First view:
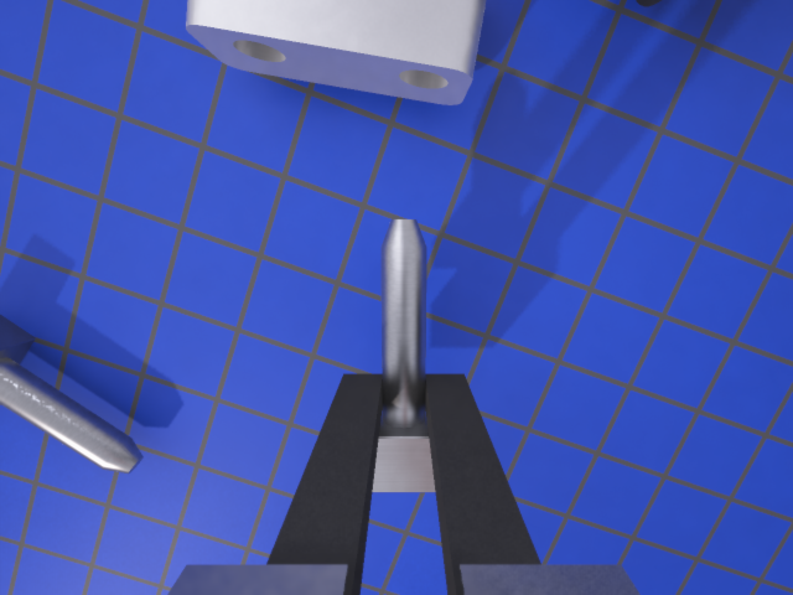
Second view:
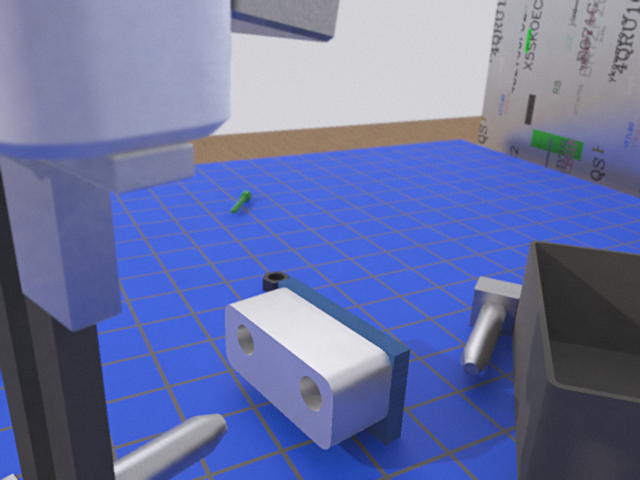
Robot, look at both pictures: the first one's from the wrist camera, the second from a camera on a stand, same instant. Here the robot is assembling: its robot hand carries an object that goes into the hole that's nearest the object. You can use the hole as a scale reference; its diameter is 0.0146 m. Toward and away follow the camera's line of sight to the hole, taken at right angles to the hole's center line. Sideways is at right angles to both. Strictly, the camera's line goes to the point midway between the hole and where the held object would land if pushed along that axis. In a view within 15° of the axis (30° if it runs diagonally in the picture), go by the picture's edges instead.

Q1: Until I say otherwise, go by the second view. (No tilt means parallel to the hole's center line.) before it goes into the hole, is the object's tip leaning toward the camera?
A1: no

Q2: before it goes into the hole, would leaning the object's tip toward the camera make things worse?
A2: no

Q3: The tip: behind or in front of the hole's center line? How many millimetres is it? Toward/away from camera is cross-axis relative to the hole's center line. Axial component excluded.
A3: 4.4 mm in front

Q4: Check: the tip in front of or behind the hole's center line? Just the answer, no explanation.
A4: In front

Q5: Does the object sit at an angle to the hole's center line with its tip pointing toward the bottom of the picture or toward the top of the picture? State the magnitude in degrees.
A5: 6° up

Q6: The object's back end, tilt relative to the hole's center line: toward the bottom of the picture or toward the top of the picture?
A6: Down
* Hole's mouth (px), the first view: [423, 79]
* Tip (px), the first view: [403, 219]
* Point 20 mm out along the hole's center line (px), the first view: [412, 150]
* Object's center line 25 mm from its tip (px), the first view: [403, 301]
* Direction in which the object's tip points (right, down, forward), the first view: [0.00, -0.98, -0.18]
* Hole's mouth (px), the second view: [310, 393]
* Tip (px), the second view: [220, 423]
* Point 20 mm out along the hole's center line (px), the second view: [268, 412]
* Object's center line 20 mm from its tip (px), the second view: [172, 452]
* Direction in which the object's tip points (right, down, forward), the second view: [0.67, -0.26, 0.69]
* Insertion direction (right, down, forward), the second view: [0.78, -0.21, 0.59]
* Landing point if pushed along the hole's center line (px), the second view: [312, 382]
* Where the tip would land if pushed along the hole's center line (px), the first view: [426, 73]

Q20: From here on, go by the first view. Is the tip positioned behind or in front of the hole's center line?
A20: In front

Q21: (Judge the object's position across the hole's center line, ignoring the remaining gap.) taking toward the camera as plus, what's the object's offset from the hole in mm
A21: +5.7 mm
